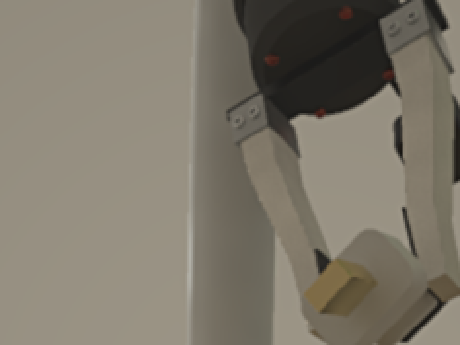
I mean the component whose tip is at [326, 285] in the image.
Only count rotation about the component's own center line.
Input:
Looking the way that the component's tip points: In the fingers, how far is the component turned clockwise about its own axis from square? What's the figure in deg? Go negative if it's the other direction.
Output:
23
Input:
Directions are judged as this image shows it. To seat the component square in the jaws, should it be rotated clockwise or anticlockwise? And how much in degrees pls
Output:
23 deg clockwise
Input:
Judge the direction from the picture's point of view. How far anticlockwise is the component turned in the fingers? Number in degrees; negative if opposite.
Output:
23
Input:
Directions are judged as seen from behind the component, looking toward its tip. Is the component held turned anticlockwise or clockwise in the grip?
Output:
clockwise
